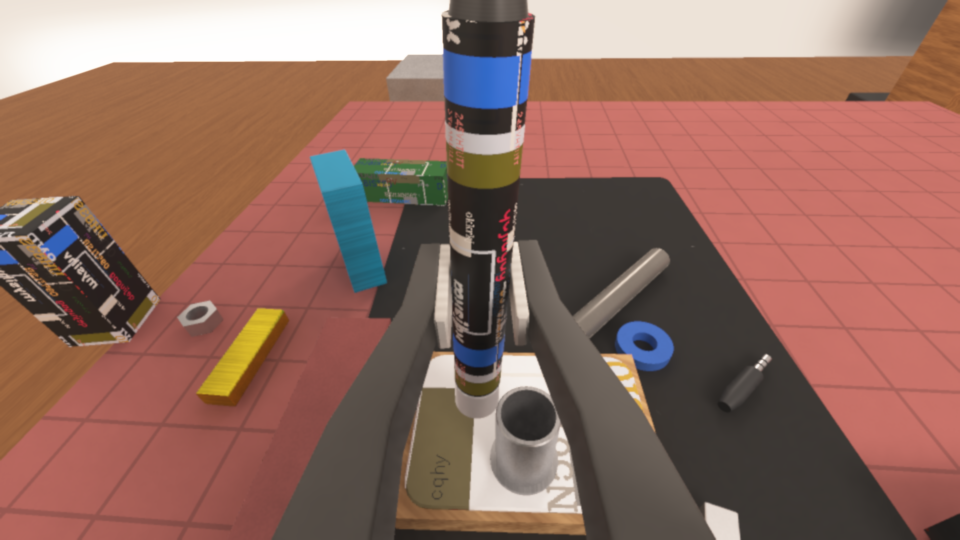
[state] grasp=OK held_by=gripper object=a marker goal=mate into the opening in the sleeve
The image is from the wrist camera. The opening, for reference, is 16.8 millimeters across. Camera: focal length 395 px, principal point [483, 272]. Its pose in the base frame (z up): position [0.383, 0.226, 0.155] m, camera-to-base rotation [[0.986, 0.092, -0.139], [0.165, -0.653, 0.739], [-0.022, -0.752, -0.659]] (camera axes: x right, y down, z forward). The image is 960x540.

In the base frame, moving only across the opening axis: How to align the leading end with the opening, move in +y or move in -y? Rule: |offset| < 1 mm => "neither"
-y

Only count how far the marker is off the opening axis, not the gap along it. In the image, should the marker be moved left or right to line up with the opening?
Right

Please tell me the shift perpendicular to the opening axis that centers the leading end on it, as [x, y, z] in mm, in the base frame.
[16.0, -1.2, 0.0]

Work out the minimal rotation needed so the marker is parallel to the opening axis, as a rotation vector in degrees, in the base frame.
[1, -3, 0]

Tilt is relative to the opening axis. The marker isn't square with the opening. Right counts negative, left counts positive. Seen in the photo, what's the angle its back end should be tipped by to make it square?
3°

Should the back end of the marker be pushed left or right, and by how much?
Left, 3°

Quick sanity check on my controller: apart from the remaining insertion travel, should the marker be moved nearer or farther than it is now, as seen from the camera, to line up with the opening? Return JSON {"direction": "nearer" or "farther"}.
{"direction": "nearer"}

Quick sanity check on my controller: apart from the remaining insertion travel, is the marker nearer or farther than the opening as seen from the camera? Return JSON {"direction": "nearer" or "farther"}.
{"direction": "farther"}

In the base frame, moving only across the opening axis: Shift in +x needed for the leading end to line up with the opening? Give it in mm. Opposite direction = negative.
16

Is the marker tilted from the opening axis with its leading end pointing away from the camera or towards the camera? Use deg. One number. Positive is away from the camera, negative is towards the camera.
0

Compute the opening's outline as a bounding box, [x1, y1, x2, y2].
[500, 389, 556, 441]

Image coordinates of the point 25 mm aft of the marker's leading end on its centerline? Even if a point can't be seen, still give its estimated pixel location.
[478, 349]

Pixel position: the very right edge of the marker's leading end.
[495, 401]

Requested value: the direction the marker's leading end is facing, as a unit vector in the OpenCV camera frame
[-0.03, 0.75, 0.66]

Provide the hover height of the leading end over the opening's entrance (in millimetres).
2

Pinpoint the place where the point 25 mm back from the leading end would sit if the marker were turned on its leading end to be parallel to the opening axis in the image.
[473, 349]

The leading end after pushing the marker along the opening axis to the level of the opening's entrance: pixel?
[477, 403]
